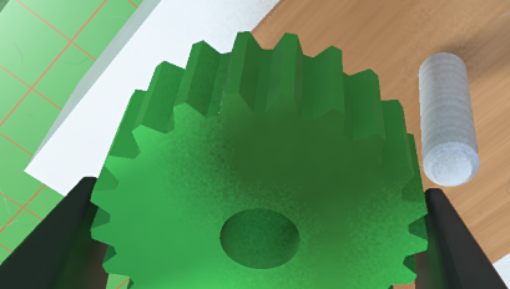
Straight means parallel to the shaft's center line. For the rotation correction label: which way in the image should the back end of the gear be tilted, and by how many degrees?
Left, 4°
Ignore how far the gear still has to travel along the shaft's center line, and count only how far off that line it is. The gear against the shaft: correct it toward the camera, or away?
away
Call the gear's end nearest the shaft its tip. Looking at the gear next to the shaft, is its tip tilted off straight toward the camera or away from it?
Its tip is tilted off away from the camera.
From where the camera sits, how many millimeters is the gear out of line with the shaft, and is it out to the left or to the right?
30.5 mm, to the left
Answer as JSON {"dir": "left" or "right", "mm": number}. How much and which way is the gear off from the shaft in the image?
{"dir": "left", "mm": 30.5}
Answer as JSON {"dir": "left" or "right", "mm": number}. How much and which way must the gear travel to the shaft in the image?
{"dir": "right", "mm": 30.5}
